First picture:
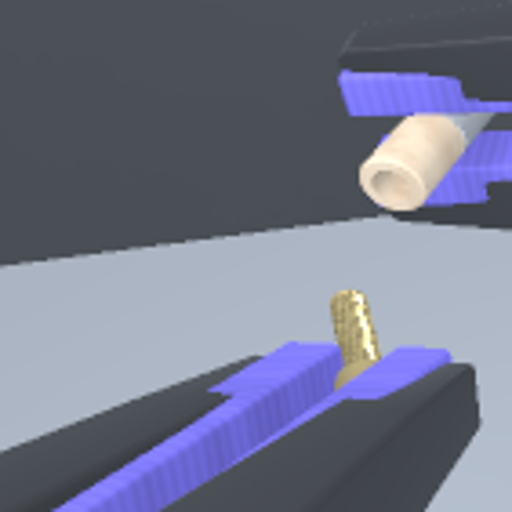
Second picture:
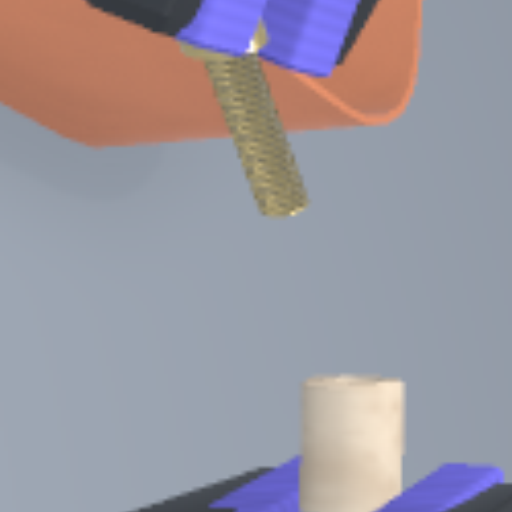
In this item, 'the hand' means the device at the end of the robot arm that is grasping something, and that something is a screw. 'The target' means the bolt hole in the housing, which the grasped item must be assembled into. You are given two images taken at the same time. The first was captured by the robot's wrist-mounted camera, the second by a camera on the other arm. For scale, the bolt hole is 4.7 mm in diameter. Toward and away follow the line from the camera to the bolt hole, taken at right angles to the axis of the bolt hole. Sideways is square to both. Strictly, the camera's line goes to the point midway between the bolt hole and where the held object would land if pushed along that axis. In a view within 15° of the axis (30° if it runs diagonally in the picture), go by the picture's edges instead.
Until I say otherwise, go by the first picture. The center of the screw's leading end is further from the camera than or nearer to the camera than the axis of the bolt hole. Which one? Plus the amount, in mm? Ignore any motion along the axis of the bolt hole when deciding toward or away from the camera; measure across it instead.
Further, 4.5 mm
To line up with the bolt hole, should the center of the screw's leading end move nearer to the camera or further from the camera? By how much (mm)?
Nearer, 4.5 mm
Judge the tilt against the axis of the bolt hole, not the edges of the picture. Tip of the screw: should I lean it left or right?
Right.
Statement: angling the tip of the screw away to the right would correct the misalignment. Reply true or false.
true
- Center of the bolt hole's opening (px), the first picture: (391, 186)
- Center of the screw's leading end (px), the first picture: (348, 302)
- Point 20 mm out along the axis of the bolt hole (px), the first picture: (307, 285)
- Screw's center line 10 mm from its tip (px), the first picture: (359, 352)
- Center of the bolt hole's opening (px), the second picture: (354, 379)
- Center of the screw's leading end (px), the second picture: (285, 207)
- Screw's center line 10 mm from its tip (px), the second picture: (247, 104)
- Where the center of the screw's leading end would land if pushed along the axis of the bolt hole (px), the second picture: (281, 374)
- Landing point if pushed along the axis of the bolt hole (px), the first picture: (407, 228)
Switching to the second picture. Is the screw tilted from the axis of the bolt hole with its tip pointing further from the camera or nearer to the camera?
Further
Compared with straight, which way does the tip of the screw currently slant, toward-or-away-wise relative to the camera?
Away from the camera
